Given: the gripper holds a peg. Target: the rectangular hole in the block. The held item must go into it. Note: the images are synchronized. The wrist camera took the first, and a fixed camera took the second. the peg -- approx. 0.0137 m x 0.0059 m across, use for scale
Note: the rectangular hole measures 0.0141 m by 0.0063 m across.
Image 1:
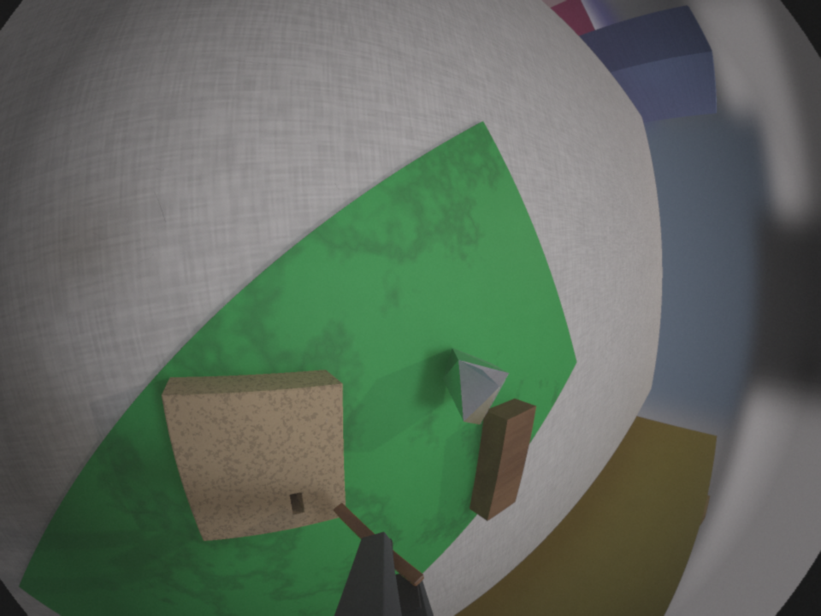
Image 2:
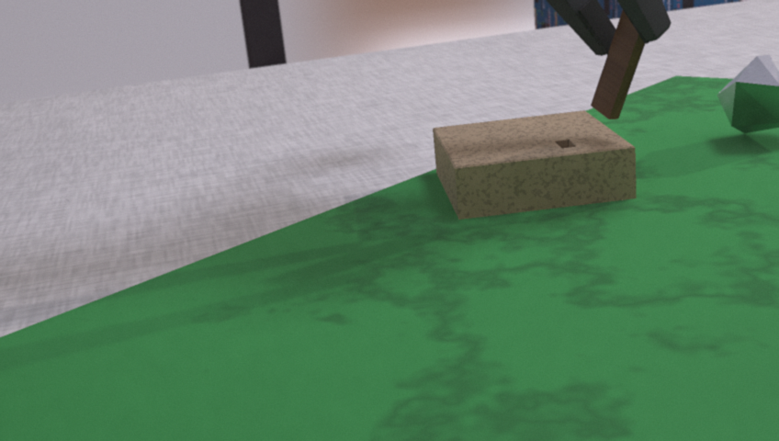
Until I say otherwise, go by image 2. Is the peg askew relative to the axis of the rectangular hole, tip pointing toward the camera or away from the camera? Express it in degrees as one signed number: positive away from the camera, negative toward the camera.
10

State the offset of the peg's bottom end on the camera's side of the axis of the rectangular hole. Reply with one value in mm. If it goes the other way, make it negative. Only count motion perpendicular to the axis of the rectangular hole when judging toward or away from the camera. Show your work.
Image 2: tip at (604, 112), rectangular hole at (565, 143)
Image 1: tip at (340, 510), rectangular hole at (297, 504)
Let g be the gap along the axis, d the offset away from image 2's camera, and s the offset to the right in image 2
s ≈ 17.3 mm
In image 2 it looks 12.6 mm out along the axis: 0.97 g + 0.25 d - 0.01 s = 12.6
In image 1 it looks 10.7 mm out along the axis: 0.68 g - 0.65 d + 0.34 s = 10.7
Solving: g = 11.9 mm, d = 5.0 mm
=> -5.0

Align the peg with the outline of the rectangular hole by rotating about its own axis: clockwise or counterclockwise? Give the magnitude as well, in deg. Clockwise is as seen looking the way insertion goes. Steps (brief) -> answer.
Across its tip, its midline runs from (595, 106) to (613, 119)
Matched to the rectangular hole, that would run from (600, 106) to (607, 119)
So it's rolled about 24° counterclockwise
=> Clockwise, 24°

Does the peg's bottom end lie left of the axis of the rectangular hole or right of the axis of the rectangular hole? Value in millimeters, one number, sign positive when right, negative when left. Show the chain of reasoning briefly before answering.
Tip at (604, 112), rectangular hole at (565, 143)
Gap along the axis ≈ 11.9 mm
Pushed straight in, it lands at (605, 138)
Its miss has a component of 39.9 px right
Scale that way ≈ 2.3 px/mm
Offset = 39.9 / 2.3 = 17.3 mm
=> 17.3

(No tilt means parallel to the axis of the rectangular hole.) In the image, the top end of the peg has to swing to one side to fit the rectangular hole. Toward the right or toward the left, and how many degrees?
Toward the left, 19°

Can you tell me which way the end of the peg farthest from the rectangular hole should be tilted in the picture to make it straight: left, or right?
Left
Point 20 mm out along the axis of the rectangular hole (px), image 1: (310, 530)
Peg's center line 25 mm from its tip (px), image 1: (376, 545)
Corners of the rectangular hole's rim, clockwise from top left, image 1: (289, 494), (301, 492), (304, 512), (292, 515)
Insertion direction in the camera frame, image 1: [-0.55, -0.08, 0.83]
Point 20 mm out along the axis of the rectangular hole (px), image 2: (563, 99)
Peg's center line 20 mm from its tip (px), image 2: (618, 71)
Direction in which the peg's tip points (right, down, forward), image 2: [-0.19, 0.84, 0.51]
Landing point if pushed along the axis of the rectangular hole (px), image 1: (331, 496)

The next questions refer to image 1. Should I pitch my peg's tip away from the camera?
Yes.

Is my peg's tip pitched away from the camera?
No.

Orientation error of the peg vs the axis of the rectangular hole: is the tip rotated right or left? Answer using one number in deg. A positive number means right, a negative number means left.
-11

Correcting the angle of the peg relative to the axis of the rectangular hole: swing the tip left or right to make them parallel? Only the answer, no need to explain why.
Right
